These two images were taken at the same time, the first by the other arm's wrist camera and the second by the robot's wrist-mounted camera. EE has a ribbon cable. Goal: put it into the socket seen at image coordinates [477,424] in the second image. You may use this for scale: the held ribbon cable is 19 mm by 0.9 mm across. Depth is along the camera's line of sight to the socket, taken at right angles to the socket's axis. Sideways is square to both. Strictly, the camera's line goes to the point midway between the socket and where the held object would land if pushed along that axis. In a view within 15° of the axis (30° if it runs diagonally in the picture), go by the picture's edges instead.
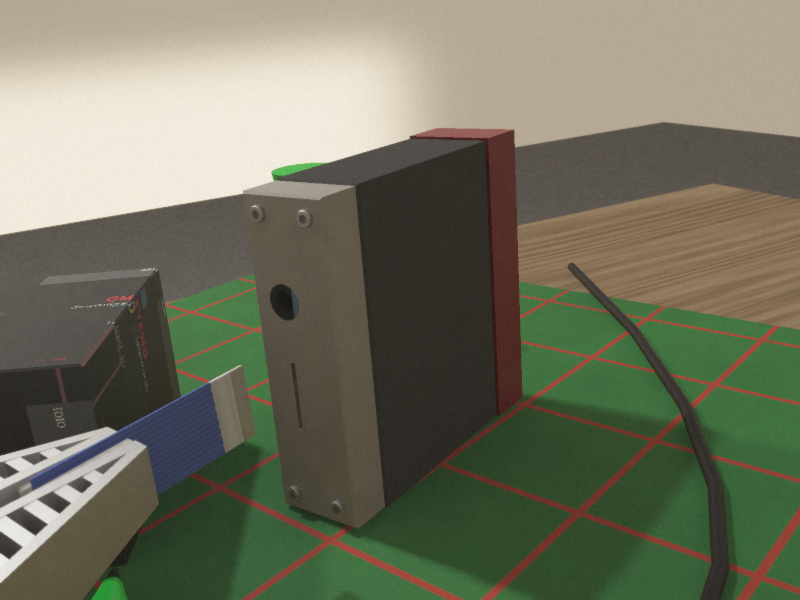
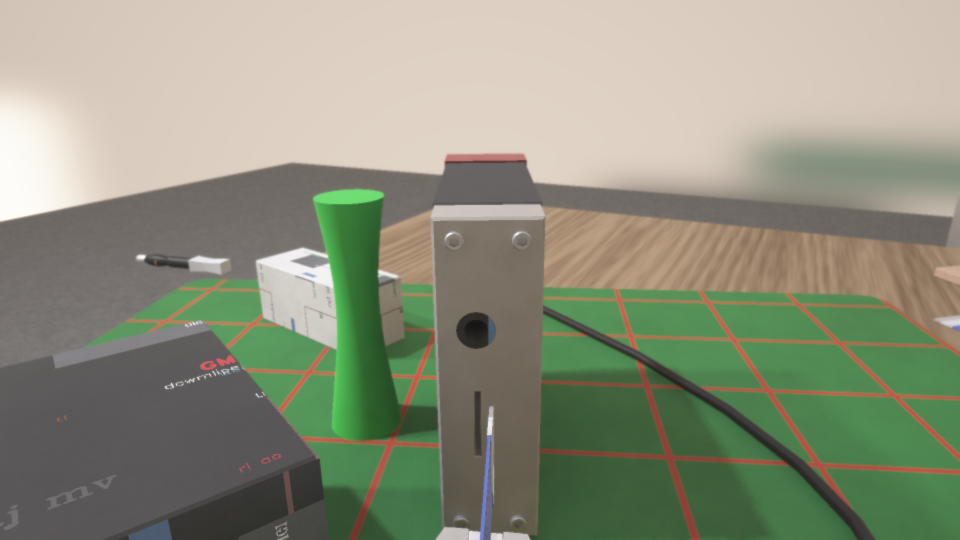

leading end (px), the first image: [247, 399]
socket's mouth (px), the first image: [296, 396]
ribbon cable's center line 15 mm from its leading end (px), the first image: [200, 427]
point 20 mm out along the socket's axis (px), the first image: [243, 428]
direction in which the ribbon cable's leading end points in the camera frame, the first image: [0.61, -0.35, 0.71]
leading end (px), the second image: [492, 442]
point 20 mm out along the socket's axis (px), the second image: [476, 473]
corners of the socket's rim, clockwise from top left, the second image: [474, 392], [479, 392], [480, 456], [475, 456]
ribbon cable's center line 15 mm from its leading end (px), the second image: [489, 488]
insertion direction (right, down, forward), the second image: [0.01, -0.32, 0.95]
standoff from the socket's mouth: 20.4 mm
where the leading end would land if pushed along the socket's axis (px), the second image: [490, 395]
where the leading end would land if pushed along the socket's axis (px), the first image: [302, 369]
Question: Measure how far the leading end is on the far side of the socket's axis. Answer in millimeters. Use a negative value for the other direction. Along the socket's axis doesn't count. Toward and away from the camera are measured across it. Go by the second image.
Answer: -8.8
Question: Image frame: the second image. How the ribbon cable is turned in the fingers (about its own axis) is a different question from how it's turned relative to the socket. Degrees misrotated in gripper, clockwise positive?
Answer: -4.0°
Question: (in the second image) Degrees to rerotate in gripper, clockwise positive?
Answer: +4.0°
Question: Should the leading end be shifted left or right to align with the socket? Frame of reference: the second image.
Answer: left
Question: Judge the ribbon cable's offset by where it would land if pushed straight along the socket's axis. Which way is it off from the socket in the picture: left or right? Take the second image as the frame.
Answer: Right
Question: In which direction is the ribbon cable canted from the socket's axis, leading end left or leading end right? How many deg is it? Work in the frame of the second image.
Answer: 3.4 degrees right
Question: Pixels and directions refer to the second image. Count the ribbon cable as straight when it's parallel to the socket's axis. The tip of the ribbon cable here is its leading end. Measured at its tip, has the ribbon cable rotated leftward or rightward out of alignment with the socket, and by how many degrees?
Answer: Rightward, 3.4°
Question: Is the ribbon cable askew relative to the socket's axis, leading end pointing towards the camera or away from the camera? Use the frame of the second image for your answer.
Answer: towards
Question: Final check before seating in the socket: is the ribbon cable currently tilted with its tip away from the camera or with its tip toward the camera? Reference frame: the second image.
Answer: It is tilted with its tip 3.1° toward the camera.
